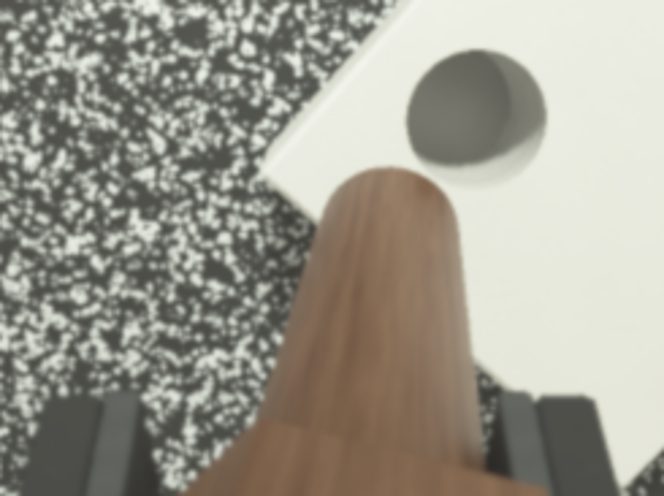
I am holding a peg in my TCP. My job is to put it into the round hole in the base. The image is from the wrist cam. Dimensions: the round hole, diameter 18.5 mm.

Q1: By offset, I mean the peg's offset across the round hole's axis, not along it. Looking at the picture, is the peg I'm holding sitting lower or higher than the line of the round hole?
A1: lower

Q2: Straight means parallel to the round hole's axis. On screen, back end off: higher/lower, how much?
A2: Lower, 7°

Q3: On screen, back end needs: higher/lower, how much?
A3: Higher, 7°

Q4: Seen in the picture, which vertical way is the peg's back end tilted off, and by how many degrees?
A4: Down, 7°

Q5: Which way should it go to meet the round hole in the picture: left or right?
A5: Right

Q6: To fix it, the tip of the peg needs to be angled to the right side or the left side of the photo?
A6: It needs to be angled to the left side.

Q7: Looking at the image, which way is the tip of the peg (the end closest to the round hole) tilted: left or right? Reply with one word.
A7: right
